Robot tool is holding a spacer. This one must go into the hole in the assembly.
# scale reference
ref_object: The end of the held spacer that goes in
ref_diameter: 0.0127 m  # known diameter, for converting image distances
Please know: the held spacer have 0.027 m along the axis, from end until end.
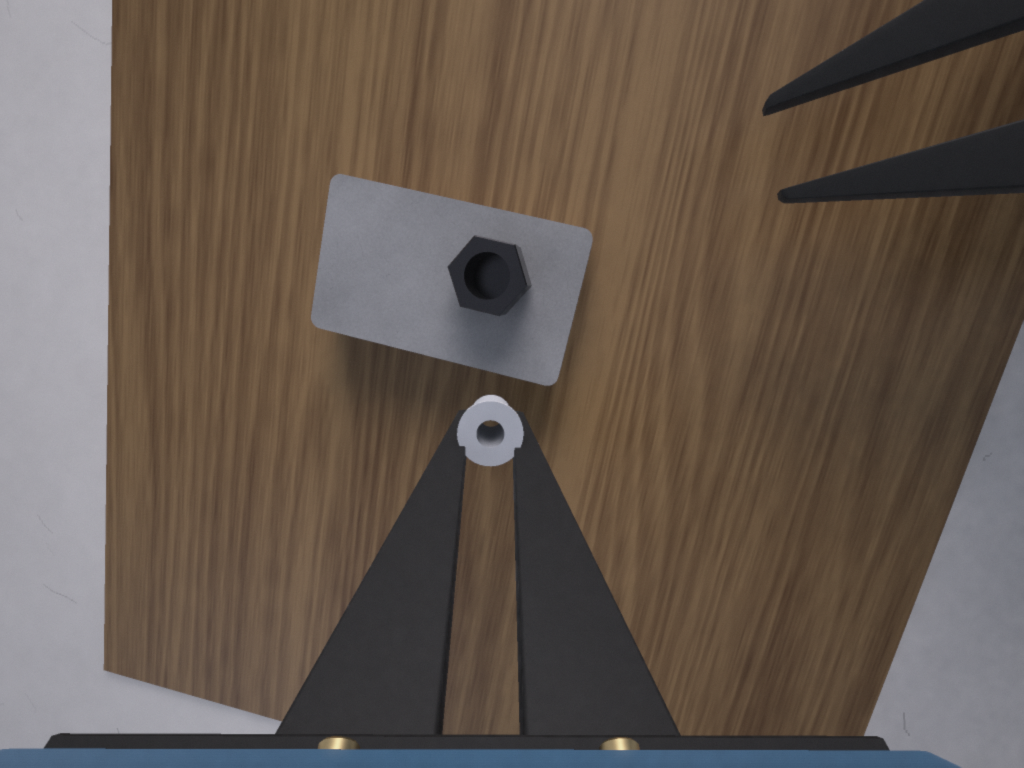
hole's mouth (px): [486, 275]
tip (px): [490, 415]
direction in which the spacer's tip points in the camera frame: [-0.04, -0.12, 0.99]
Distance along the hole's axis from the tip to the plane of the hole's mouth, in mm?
Hard to tell when looking along the axis: about 0 to 14 mm. A side view would help.
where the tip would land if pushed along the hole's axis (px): [493, 411]
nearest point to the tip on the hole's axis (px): [484, 275]
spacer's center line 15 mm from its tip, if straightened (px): [481, 427]
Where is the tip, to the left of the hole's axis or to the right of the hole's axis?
right
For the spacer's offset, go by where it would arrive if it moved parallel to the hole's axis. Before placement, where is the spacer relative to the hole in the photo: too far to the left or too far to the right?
It's too far to the right.
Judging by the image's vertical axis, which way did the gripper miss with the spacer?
Down
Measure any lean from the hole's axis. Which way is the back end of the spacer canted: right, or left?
It's canted right.
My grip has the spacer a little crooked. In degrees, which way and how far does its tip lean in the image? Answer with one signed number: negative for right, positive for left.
10°
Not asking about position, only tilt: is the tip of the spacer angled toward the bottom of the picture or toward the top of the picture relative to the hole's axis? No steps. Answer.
down
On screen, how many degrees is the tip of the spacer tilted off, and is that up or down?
4°, down
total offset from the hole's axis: 42.8 mm
